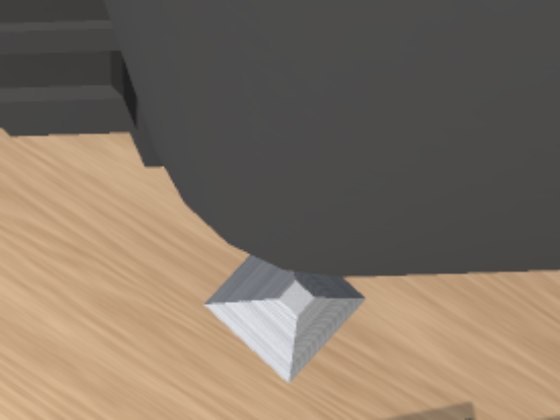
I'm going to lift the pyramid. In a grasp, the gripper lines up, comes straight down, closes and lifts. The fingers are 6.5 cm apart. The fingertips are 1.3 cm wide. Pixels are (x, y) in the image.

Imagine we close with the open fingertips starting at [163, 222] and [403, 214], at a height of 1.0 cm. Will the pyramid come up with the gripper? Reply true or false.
false
